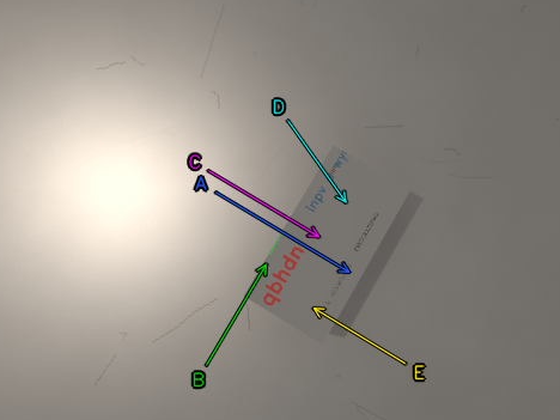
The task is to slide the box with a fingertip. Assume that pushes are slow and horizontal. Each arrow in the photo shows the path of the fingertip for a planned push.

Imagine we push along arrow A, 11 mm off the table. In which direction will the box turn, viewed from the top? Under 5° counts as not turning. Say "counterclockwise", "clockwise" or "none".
counterclockwise
